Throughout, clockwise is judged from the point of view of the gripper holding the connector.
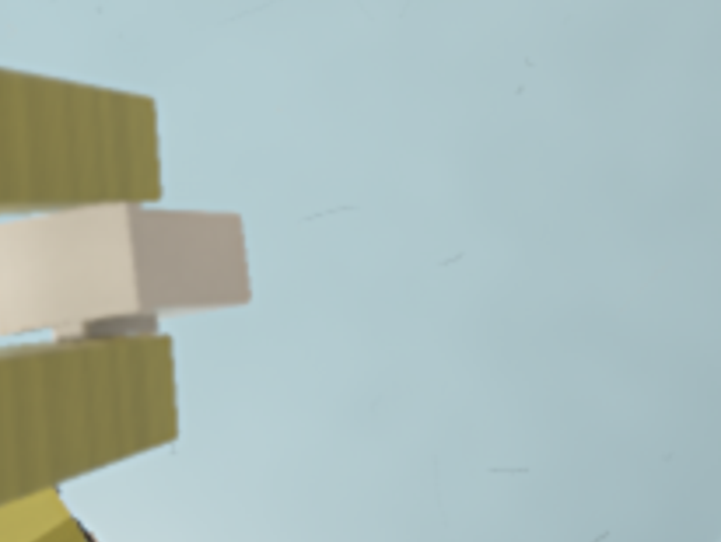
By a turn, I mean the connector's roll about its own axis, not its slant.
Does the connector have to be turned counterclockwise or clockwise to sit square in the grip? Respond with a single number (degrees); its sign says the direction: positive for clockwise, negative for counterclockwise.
+4.7
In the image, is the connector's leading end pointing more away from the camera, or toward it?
away
